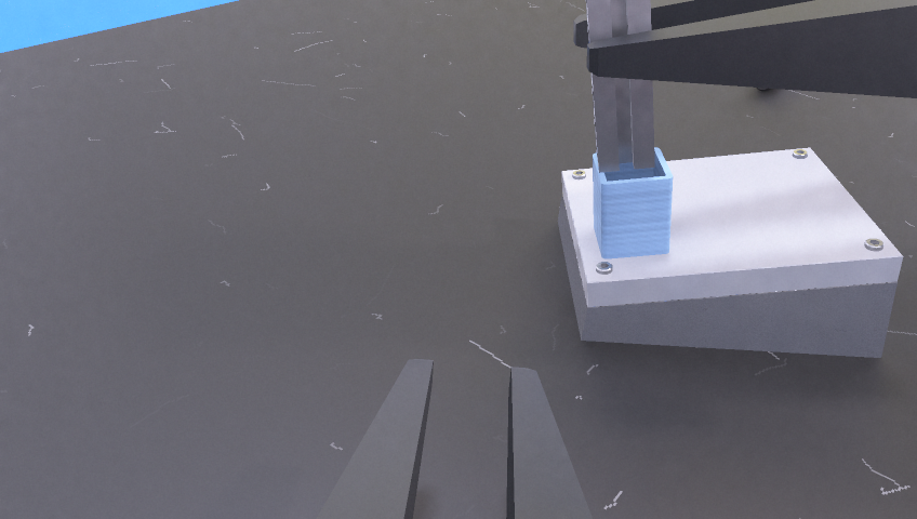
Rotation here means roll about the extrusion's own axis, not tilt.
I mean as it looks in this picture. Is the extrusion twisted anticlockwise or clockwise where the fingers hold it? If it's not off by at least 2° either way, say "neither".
clockwise

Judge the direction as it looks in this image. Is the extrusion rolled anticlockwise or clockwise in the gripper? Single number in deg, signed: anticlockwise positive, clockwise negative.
-8

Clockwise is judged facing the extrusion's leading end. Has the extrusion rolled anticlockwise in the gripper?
yes

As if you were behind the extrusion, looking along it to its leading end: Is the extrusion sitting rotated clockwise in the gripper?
yes
